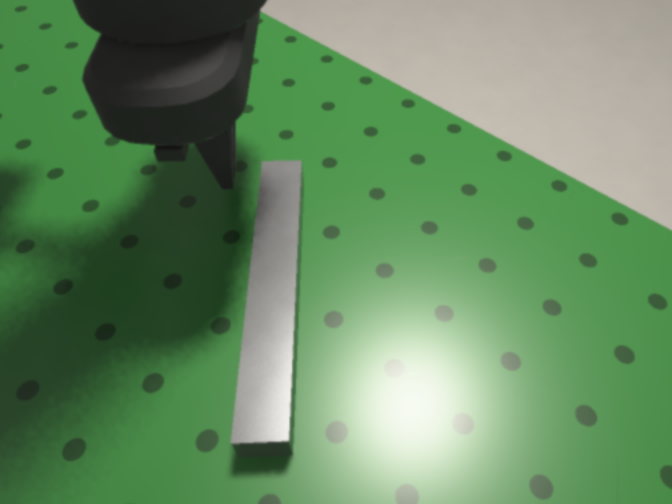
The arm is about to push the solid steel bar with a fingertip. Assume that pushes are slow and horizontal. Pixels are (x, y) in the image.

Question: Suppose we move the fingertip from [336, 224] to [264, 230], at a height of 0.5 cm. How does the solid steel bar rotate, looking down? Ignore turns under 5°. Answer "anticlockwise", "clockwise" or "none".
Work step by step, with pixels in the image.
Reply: In the image, it goes mostly left.
The center of mass is at [275, 285]. Projected to the push's height, it's at [276, 290].
The push's line passes above the center of mass.
Pushing left, above the center of mass, turns it counterclockwise.
Answer: anticlockwise
